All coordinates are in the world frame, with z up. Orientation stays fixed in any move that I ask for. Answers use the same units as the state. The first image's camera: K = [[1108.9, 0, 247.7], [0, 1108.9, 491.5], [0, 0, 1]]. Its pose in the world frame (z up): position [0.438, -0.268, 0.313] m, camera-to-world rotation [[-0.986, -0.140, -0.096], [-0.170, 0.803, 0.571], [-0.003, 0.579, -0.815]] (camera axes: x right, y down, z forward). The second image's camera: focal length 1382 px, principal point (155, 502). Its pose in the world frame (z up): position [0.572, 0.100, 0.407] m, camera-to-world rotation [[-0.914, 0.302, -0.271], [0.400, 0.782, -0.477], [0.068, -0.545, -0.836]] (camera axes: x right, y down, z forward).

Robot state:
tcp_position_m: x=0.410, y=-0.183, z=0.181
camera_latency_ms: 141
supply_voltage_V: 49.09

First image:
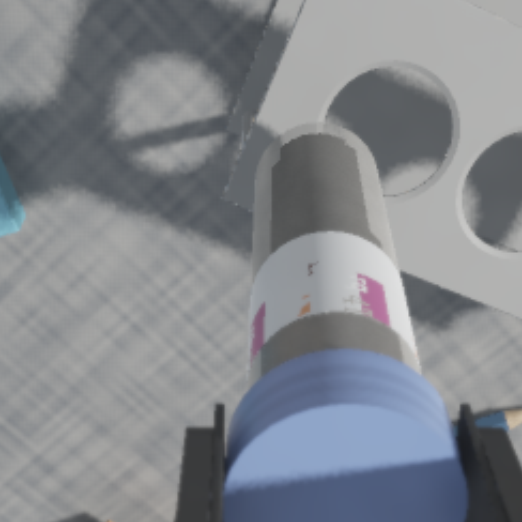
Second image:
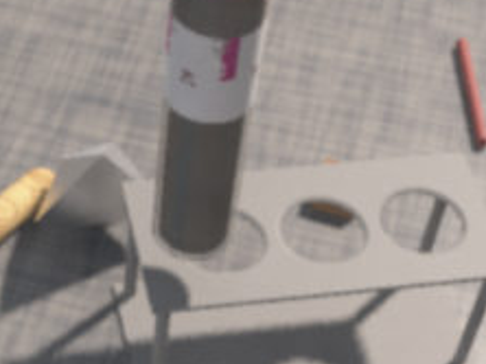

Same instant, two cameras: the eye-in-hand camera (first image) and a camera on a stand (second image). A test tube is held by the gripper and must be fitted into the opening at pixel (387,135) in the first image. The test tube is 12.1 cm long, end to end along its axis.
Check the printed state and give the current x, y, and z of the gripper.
x=0.410, y=-0.183, z=0.181
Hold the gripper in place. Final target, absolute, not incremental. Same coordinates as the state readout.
x=0.410, y=-0.183, z=0.181
